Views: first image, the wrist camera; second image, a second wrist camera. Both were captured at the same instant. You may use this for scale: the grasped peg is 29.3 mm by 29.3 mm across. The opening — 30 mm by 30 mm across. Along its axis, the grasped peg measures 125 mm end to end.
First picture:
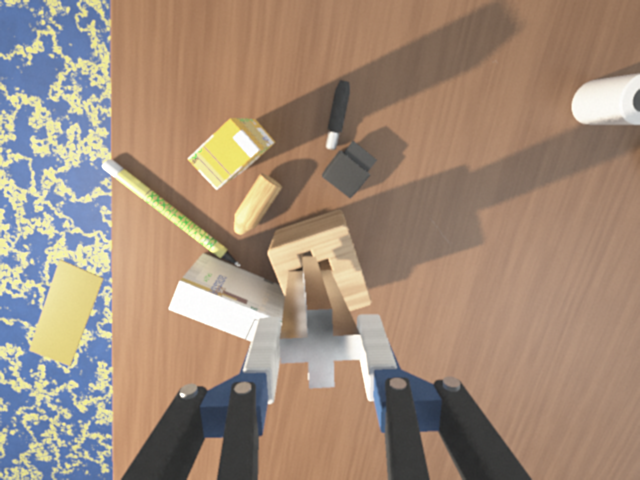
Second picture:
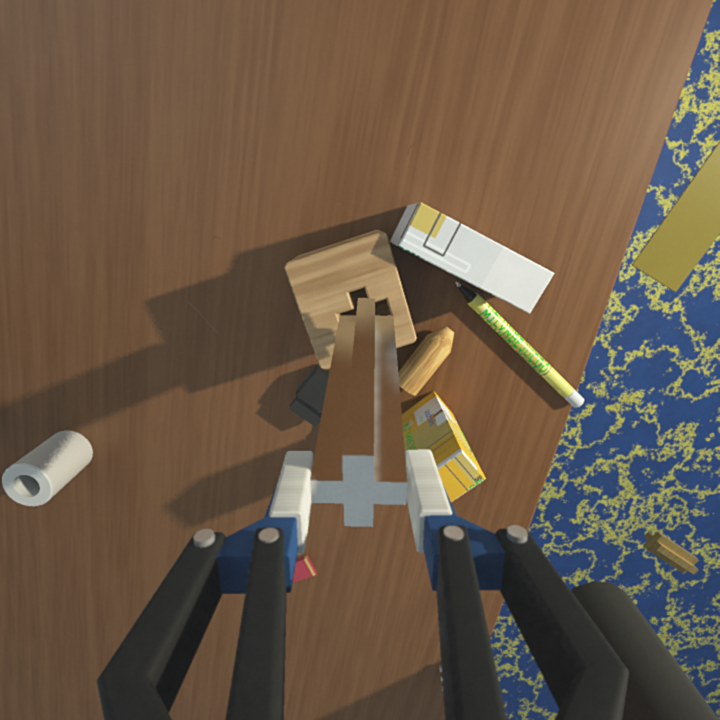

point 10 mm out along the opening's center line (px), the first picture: (311, 276)
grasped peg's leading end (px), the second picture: (366, 323)
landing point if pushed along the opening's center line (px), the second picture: (365, 317)
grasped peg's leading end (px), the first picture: (309, 277)
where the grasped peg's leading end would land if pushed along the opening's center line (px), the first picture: (310, 268)
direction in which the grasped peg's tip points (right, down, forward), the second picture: [0.03, -0.48, 0.88]

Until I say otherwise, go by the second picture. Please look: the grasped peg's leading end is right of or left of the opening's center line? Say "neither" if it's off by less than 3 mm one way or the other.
neither

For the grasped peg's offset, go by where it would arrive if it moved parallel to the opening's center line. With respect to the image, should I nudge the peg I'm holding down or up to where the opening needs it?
up
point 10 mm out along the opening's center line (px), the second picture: (364, 318)
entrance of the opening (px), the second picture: (364, 314)
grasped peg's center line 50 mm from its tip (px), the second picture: (364, 368)

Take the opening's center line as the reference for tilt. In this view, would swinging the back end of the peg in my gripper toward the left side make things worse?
Yes
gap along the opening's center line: 15.6 mm
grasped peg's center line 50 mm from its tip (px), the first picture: (312, 295)
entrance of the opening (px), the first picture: (311, 270)

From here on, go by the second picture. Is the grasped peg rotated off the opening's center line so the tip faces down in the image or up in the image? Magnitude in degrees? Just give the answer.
up, 11°

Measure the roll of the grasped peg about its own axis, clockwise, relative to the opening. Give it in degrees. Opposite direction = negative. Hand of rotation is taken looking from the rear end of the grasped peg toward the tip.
17

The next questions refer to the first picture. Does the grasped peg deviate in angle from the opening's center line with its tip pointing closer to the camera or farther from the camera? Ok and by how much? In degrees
farther, 11°

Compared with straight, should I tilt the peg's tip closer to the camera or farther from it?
Closer to the camera.

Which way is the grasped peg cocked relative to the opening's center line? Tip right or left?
left

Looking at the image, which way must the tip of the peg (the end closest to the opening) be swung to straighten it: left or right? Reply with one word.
right
